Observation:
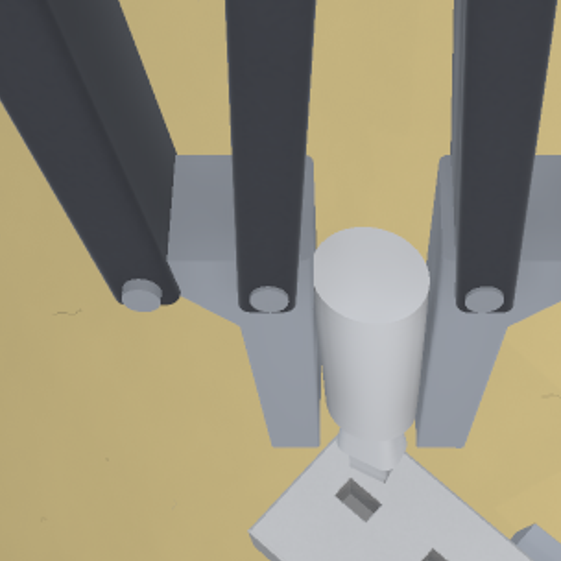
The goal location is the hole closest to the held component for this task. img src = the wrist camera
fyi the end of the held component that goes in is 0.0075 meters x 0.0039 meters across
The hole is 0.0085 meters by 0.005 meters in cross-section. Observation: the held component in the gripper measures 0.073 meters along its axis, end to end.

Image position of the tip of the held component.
[372, 466]
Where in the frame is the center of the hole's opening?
[358, 499]
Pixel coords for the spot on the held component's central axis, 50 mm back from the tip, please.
[370, 354]
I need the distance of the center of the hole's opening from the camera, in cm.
21.6 cm
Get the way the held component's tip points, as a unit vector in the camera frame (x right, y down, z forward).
[0.04, 0.27, 0.96]
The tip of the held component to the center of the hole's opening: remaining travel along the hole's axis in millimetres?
Hard to tell from nearly end-on: probably 6 to 28 mm. A side view would settle it.
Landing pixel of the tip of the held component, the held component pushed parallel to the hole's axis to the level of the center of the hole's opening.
[369, 488]
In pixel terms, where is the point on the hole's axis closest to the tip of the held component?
[359, 478]
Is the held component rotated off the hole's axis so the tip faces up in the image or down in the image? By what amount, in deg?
Down, 4°
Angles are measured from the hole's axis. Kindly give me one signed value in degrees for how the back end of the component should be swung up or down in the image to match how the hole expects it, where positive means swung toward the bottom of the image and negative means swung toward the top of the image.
+4°
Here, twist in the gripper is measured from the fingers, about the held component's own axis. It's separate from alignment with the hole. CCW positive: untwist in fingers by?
+27°
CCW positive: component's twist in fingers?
-27°
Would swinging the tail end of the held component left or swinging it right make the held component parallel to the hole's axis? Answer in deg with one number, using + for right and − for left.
2
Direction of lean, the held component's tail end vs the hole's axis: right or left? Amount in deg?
Left, 2°
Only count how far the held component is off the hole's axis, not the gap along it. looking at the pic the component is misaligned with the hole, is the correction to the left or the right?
to the left
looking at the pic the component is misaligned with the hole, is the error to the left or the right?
to the right
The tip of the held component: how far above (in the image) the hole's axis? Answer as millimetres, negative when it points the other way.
2.3
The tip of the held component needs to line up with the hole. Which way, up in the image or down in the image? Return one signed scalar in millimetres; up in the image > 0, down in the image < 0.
-2.3
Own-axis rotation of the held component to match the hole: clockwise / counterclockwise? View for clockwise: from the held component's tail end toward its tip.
Clockwise
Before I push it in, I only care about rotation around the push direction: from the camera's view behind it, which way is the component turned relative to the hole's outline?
Counterclockwise
